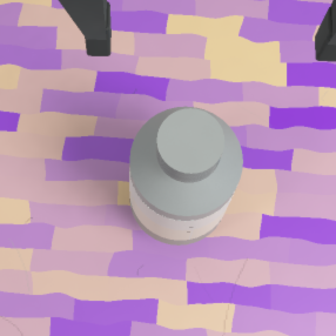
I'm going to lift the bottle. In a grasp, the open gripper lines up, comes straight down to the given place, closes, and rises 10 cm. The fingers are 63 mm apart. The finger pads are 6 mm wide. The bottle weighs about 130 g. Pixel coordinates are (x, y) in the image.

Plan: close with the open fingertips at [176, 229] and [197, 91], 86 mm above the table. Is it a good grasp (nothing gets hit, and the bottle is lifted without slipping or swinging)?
Yes
